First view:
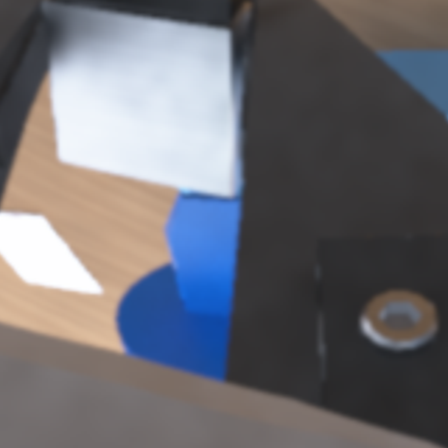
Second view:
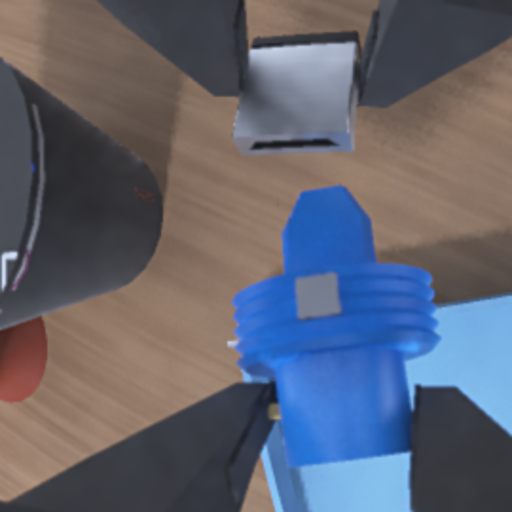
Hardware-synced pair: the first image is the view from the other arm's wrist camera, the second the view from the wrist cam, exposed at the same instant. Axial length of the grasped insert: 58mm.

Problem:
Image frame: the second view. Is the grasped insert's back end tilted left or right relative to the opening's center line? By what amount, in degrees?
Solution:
right, 9°
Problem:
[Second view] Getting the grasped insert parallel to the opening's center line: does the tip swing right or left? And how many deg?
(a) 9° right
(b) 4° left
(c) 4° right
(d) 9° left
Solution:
a
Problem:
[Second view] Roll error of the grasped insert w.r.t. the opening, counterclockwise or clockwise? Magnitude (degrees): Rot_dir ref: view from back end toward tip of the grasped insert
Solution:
0°
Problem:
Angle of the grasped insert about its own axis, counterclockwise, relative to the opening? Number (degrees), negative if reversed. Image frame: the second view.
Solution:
0
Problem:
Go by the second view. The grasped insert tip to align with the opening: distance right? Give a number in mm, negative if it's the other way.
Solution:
-8
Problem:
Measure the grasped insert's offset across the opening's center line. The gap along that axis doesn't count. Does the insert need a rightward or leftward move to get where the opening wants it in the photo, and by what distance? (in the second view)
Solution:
Leftward, 8 mm
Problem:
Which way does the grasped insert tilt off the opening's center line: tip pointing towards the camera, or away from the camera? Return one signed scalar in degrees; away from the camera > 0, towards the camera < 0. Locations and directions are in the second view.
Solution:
3
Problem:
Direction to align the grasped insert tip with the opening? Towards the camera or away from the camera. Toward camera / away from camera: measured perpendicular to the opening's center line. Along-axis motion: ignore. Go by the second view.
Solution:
towards
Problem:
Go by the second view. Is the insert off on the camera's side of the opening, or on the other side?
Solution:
the other side
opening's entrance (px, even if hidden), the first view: (153, 162)
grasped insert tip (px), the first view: (210, 197)
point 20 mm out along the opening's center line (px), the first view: (161, 265)
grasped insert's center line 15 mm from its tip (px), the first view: (226, 271)
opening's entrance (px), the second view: (292, 143)
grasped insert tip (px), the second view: (321, 189)
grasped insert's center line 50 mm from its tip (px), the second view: (346, 421)
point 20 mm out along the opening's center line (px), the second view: (282, 228)
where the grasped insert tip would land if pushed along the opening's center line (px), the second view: (325, 155)
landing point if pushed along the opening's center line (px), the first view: (209, 149)
